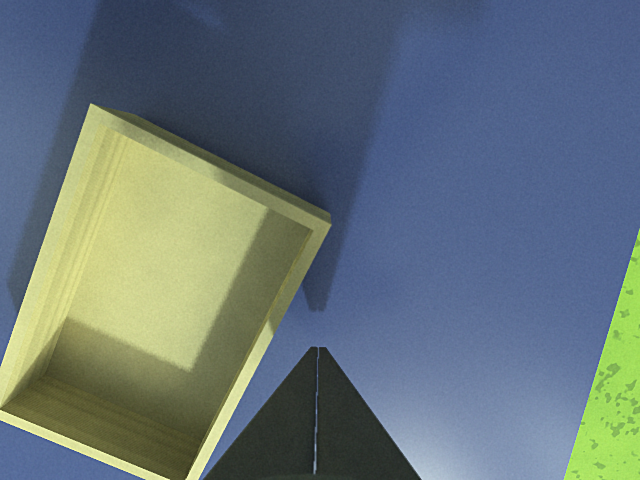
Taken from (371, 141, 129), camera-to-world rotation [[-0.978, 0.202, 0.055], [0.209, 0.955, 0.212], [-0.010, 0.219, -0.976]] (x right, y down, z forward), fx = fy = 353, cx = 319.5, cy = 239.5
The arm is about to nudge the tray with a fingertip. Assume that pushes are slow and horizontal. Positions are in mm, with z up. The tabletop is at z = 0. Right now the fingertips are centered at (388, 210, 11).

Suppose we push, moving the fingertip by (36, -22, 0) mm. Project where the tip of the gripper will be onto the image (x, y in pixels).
(207, 322)

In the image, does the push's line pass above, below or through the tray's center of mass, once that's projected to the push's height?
Through it

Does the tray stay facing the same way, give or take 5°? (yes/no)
yes
